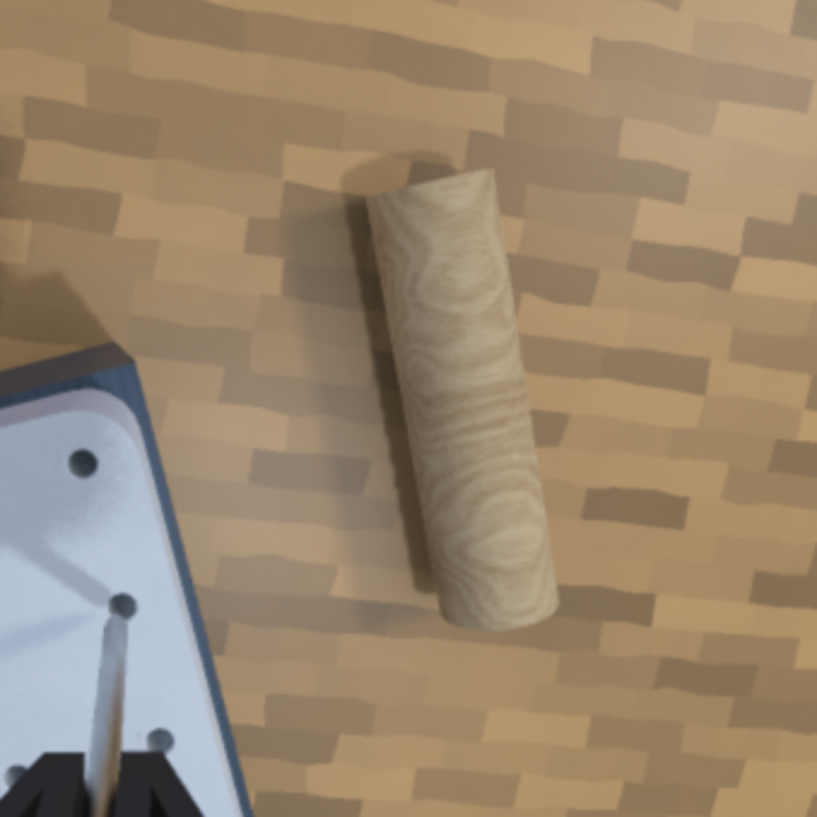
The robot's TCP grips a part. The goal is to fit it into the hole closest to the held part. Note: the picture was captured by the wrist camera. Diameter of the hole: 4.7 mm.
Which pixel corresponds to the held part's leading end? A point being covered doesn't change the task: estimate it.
[117, 614]
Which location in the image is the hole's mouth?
[122, 607]
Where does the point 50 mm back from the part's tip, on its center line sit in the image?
[103, 784]
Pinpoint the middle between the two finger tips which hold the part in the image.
[103, 785]
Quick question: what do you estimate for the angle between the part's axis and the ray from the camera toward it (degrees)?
21°
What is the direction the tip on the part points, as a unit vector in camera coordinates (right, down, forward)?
[-0.05, -0.18, 0.98]
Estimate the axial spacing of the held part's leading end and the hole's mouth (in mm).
2.9 mm
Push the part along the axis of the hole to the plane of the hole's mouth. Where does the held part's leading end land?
[117, 607]
